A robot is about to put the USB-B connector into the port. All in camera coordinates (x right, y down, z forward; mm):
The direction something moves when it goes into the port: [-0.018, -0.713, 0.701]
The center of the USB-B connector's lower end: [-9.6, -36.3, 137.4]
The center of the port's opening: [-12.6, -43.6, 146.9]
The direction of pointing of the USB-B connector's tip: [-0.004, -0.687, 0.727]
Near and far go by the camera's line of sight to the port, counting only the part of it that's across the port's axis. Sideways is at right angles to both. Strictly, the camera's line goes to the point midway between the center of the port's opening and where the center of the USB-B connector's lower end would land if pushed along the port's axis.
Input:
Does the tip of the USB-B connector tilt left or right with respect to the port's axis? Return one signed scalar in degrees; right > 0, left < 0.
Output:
1
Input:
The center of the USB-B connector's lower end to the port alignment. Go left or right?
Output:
Left
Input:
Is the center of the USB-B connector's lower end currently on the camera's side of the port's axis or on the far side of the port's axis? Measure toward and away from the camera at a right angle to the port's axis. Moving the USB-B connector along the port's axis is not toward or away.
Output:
Camera's side
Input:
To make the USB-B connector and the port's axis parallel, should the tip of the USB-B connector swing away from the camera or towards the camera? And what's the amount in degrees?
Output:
2° towards
